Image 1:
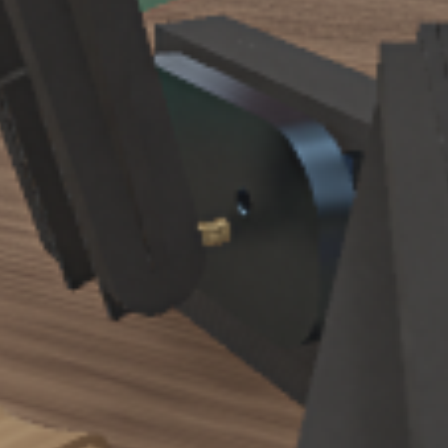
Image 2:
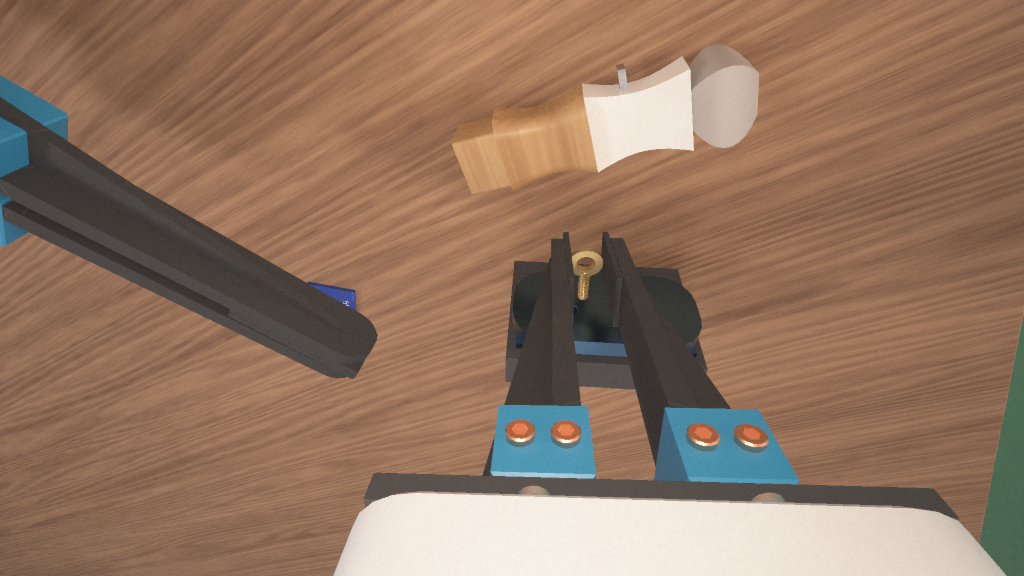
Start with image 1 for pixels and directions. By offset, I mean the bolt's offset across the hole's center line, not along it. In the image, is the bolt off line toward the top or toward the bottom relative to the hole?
Toward the bottom
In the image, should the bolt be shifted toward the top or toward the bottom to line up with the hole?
Toward the top
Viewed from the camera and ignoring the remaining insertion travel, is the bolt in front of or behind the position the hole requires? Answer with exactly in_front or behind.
behind
